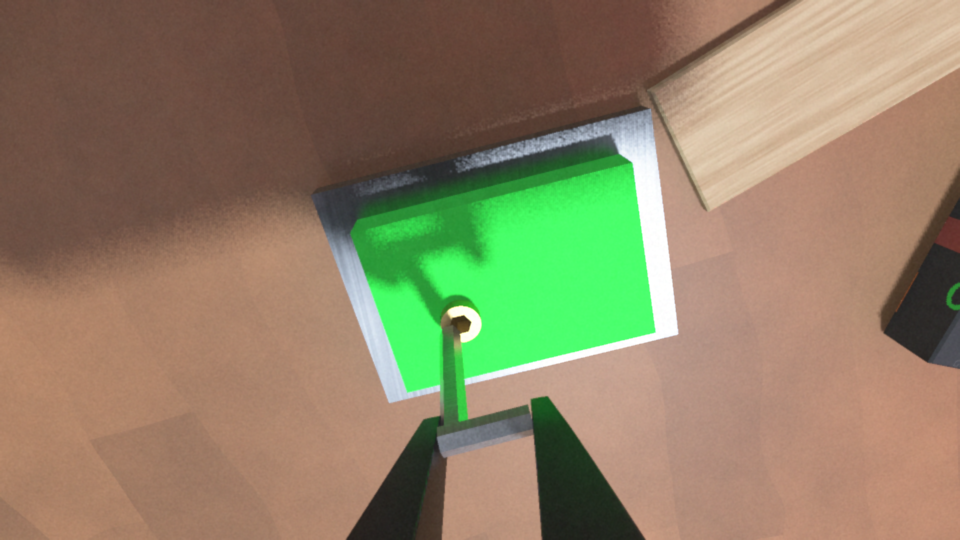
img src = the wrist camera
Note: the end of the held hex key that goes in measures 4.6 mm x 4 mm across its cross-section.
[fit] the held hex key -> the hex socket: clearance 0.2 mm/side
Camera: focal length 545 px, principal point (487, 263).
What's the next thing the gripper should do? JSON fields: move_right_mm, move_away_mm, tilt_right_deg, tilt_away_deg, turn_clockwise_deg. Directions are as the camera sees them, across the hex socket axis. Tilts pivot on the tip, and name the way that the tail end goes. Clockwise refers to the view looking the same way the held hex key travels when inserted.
{"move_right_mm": 2.3, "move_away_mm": -2.0, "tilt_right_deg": -1, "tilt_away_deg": 2, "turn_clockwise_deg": 0}
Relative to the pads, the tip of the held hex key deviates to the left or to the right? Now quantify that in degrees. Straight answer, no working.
6.0 degrees left
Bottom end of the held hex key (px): (449, 333)
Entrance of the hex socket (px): (460, 324)
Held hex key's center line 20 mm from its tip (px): (452, 385)
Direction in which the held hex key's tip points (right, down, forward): [-0.09, -0.34, 0.94]
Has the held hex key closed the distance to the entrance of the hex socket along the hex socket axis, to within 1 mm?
Yes
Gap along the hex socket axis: 0.2 mm
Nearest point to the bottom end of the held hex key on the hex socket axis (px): (460, 325)
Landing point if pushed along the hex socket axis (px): (449, 333)
